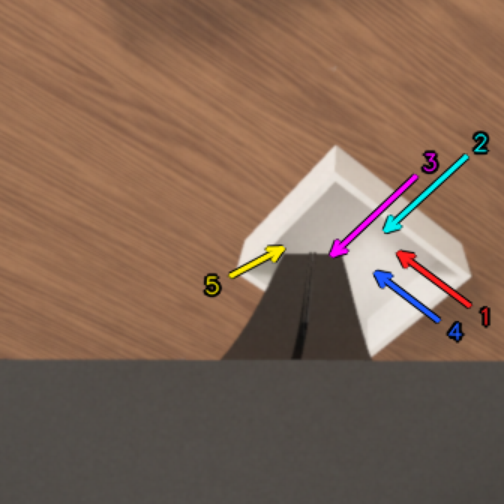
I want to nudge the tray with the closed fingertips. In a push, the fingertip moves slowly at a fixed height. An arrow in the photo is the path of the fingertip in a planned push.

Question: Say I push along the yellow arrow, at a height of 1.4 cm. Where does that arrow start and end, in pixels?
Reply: From [231, 275] to [281, 248]

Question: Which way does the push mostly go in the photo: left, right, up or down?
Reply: right

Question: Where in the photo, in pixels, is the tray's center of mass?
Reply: [353, 252]

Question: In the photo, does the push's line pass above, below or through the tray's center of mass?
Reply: Above it

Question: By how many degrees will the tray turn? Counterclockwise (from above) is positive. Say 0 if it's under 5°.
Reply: -19
